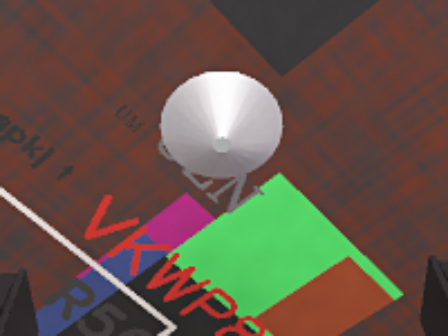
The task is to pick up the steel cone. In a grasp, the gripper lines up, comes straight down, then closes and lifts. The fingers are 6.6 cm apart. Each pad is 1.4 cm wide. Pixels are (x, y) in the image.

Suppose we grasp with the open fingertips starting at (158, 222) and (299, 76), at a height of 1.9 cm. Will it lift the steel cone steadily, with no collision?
No
